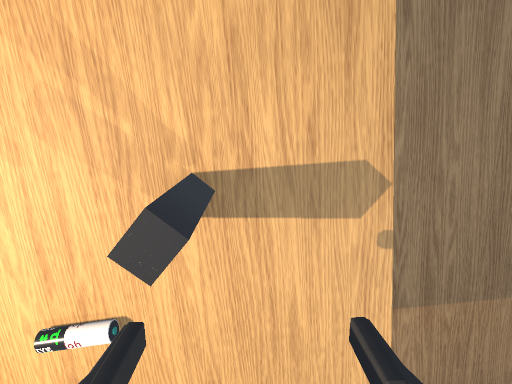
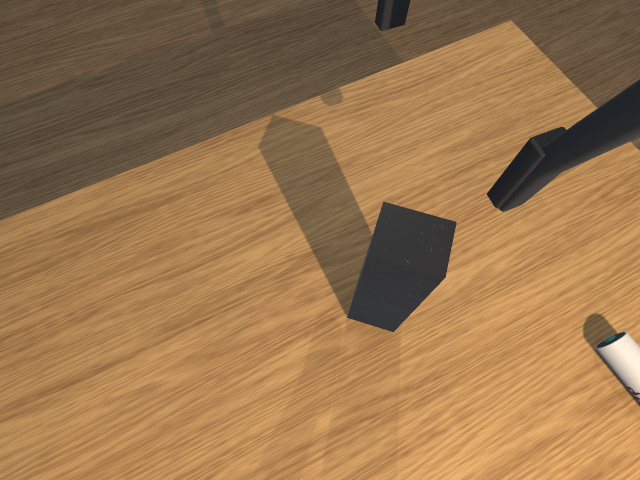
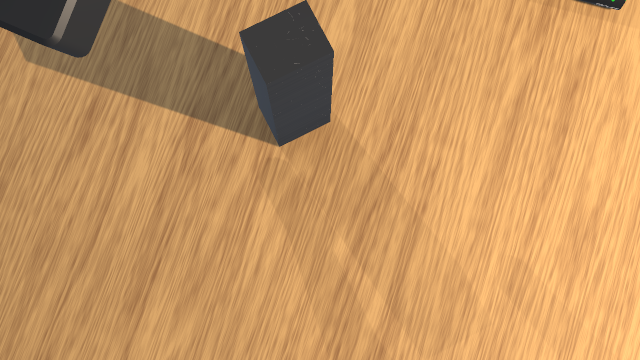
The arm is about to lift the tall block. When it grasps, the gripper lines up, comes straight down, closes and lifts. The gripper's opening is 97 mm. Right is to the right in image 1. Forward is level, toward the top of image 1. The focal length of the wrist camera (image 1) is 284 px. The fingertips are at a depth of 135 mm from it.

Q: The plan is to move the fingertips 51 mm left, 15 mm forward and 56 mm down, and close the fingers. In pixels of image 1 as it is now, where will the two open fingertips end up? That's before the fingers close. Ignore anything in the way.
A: [95, 254] and [244, 252]

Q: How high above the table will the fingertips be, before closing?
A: 80 mm

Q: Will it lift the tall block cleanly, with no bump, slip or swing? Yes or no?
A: No

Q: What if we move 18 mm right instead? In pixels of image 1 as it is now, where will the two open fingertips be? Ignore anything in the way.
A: [184, 333] and [386, 328]

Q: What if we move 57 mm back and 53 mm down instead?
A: [178, 351] and [317, 348]

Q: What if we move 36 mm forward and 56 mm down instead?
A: [171, 222] and [322, 221]

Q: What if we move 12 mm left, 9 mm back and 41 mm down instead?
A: [151, 300] and [306, 297]

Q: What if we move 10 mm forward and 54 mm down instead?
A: [173, 262] and [321, 259]

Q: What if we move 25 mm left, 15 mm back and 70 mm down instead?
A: [145, 284] and [280, 282]
